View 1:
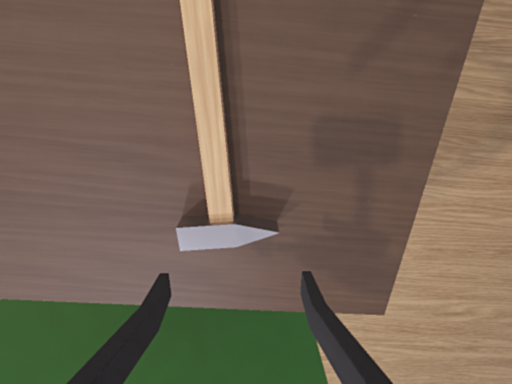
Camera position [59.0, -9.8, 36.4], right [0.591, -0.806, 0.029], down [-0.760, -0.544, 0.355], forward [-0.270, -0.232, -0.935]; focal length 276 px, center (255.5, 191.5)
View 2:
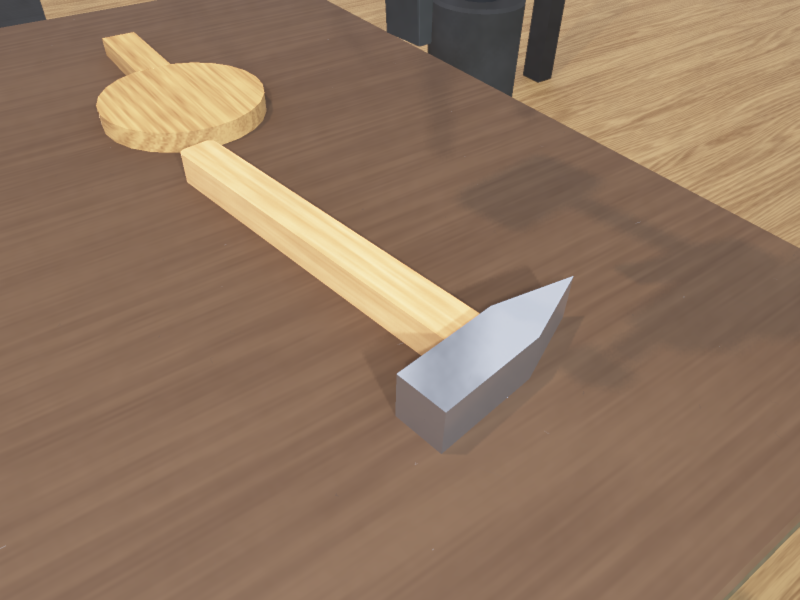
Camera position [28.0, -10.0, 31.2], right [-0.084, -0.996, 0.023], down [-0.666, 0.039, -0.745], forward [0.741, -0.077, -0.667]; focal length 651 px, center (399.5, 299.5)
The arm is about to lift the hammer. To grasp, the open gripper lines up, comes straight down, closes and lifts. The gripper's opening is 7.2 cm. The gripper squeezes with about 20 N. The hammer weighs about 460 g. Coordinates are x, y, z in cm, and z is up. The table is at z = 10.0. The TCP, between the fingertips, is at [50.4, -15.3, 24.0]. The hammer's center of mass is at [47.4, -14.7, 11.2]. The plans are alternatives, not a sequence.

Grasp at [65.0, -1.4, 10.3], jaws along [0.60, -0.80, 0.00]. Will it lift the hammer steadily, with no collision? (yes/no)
no

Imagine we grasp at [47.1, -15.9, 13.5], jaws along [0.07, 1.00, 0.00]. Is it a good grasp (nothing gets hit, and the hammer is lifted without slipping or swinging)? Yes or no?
No
